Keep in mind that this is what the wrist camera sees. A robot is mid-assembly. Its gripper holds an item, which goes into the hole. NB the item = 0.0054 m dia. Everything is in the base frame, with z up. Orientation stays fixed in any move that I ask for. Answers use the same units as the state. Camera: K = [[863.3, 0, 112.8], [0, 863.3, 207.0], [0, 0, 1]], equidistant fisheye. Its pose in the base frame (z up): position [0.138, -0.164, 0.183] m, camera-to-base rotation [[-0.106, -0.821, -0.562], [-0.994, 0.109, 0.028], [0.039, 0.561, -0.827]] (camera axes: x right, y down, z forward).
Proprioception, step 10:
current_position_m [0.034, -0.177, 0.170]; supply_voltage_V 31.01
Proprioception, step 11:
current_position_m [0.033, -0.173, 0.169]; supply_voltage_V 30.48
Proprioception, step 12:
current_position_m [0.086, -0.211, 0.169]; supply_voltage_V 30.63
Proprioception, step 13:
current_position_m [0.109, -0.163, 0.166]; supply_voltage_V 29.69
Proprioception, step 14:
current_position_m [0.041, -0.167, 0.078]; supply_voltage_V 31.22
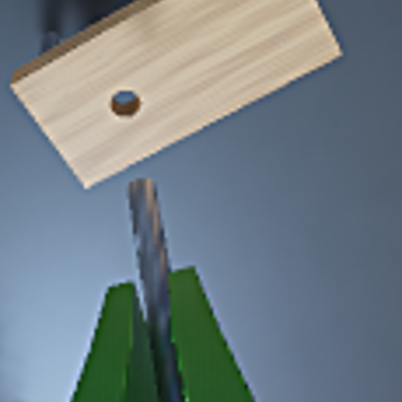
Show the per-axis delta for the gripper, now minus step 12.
[-0.045, 0.044, -0.091]
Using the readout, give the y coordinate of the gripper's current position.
-0.167 m
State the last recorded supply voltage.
31.22 V
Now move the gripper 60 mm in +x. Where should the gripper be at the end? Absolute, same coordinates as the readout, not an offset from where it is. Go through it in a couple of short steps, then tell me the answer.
Now at [0.041, -0.167, 0.078]
Move by [0.060, 0.000, 0.000]
x: 0.041 + 0.060 = 0.101
y: -0.167 + 0.000 = -0.167
z: 0.078 + 0.000 = 0.078
=> [0.101, -0.167, 0.078]
